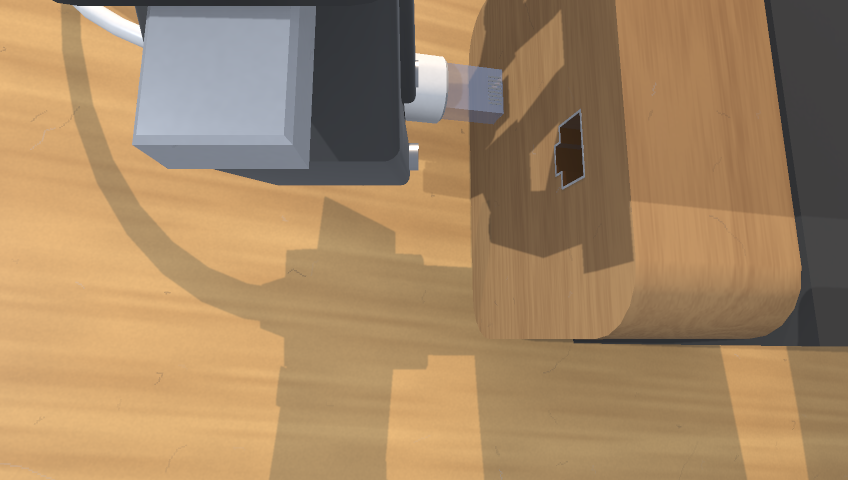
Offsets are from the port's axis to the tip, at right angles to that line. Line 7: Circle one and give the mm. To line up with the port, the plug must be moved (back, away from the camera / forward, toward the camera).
Forward, toward the camera, 36.7 mm
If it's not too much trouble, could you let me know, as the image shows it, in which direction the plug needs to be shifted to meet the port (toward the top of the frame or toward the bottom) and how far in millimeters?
Toward the bottom of the frame, 9.3 mm
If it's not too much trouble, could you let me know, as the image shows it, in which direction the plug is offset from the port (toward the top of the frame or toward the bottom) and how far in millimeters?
Toward the top of the frame, 9.3 mm
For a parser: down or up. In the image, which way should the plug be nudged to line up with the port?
down
